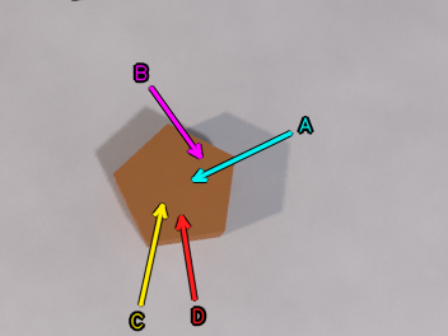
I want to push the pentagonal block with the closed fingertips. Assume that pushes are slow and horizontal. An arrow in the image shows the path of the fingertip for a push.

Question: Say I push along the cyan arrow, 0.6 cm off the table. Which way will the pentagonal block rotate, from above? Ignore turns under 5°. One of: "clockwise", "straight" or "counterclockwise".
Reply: straight
